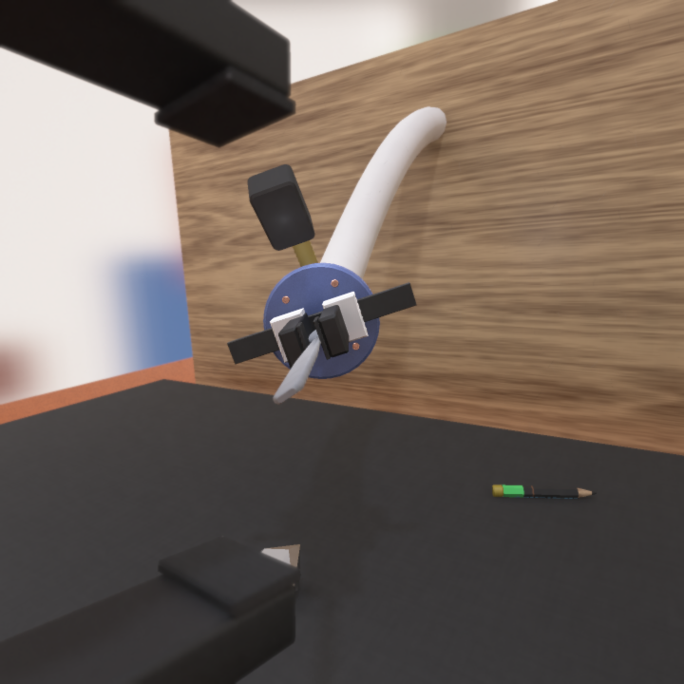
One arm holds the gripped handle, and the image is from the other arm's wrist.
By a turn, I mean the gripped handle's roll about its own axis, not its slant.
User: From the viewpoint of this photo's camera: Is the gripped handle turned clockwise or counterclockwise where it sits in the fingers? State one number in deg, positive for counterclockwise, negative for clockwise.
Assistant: 16.3

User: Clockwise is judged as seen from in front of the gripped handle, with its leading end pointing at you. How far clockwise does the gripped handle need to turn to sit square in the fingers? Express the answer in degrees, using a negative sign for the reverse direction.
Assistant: 16.3

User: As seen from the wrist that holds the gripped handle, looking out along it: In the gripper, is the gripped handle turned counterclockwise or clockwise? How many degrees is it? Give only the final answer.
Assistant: 16.3° clockwise
